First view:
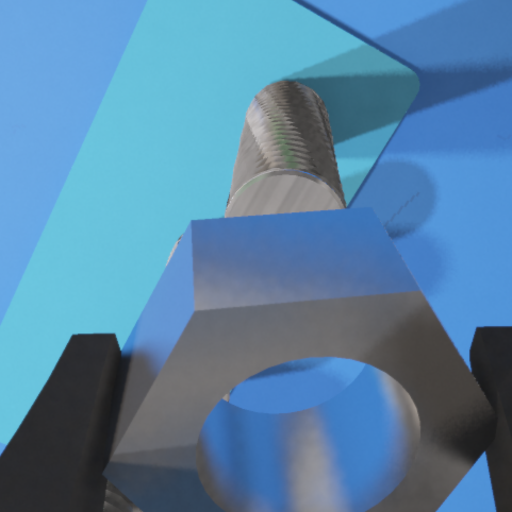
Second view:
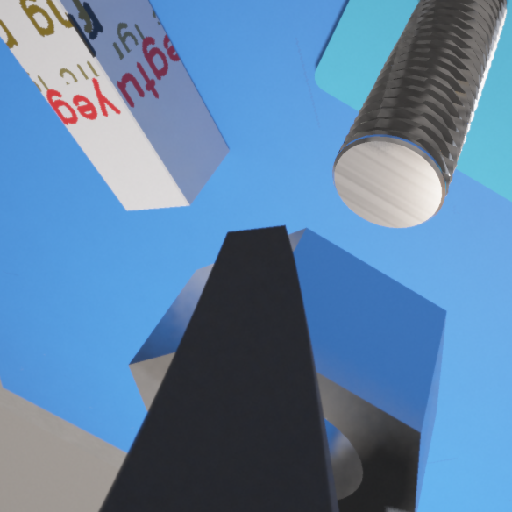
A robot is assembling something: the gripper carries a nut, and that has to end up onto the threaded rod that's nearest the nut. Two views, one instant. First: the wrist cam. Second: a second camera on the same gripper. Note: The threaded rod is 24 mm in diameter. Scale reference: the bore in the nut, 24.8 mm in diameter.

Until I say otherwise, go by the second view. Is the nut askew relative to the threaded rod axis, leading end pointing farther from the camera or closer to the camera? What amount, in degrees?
9° farther
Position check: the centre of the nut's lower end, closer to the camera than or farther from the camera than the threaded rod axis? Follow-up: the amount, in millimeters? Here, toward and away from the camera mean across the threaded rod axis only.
0.1 mm farther
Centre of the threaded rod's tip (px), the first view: (286, 230)
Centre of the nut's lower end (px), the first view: (285, 341)
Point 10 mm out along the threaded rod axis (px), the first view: (285, 253)
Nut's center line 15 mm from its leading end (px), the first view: (302, 416)
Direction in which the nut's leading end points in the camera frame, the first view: [-0.15, -0.44, 0.88]
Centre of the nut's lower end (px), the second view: (318, 339)
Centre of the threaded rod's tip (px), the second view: (386, 187)
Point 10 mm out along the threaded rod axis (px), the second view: (371, 220)
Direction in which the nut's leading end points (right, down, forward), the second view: [0.34, -0.62, 0.71]
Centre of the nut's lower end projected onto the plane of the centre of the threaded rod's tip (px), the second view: (384, 186)
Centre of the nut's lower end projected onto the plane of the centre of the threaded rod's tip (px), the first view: (286, 228)
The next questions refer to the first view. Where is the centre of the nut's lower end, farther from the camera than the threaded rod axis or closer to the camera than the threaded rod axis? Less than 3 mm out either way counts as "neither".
neither
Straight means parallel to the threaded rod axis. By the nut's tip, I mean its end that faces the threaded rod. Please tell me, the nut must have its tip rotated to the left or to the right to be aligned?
To the right.
